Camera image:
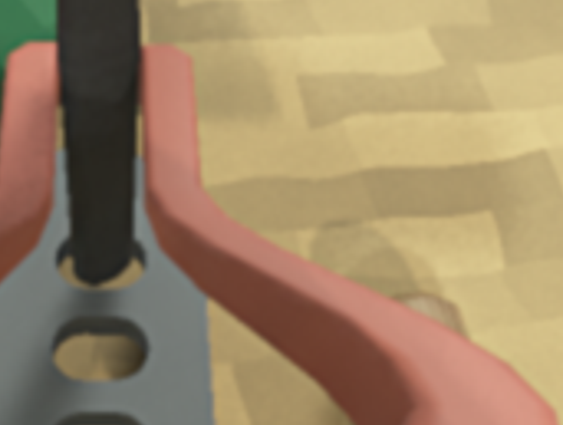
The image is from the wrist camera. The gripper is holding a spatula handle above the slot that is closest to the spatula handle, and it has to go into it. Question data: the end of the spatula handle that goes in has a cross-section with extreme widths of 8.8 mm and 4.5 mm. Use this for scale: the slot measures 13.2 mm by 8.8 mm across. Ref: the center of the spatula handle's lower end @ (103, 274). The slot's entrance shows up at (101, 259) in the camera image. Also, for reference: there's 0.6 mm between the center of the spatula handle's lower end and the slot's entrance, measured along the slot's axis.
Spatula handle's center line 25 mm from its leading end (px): (101, 188)
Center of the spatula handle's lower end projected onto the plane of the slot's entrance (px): (103, 276)
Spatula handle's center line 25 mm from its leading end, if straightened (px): (104, 181)
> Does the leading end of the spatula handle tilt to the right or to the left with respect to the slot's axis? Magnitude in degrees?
1° right
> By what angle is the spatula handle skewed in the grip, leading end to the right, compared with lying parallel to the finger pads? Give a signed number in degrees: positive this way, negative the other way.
1
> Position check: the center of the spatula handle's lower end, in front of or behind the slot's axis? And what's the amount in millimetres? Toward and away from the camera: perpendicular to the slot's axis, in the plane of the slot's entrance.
2.7 mm in front
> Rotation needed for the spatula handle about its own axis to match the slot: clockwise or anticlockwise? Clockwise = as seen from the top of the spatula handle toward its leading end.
Clockwise
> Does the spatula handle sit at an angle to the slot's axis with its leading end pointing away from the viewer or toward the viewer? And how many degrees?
2° away
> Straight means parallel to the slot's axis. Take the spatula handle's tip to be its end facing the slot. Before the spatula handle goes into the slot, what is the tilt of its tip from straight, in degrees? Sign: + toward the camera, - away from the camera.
-2°
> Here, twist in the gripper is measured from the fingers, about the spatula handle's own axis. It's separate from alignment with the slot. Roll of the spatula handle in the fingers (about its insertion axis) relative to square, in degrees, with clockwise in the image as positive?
-25°
